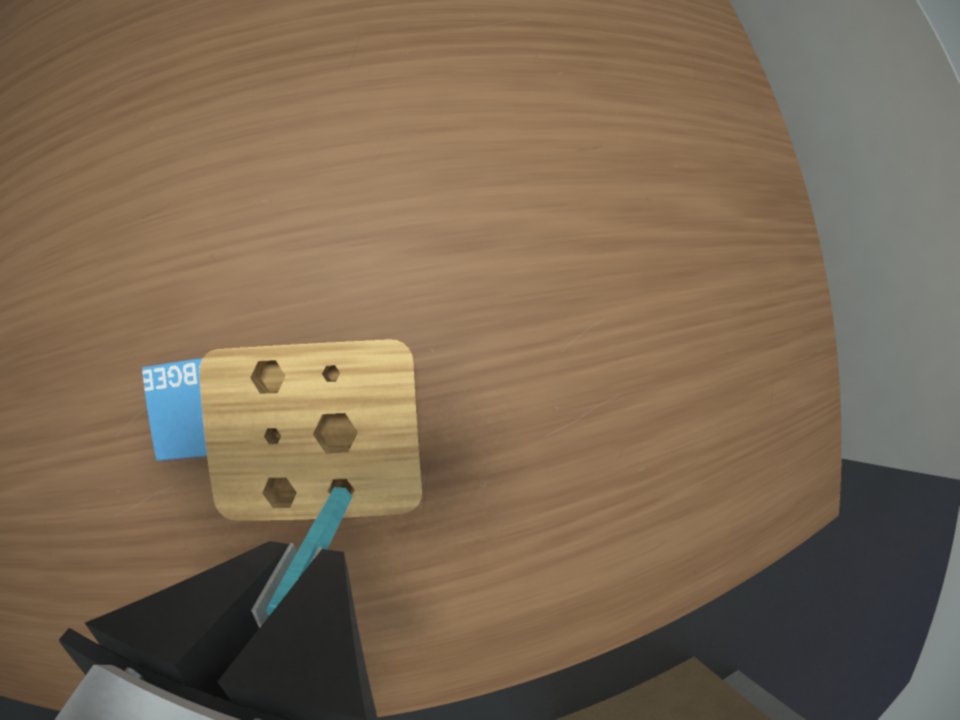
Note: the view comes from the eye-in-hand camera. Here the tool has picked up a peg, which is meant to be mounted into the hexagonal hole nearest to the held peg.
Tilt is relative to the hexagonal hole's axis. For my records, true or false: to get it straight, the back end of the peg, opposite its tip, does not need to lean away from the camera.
True

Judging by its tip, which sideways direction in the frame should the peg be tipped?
Left

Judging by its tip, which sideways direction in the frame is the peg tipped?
Right

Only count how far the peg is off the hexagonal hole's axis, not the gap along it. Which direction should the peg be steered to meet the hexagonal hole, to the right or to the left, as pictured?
It should be steered to the left.
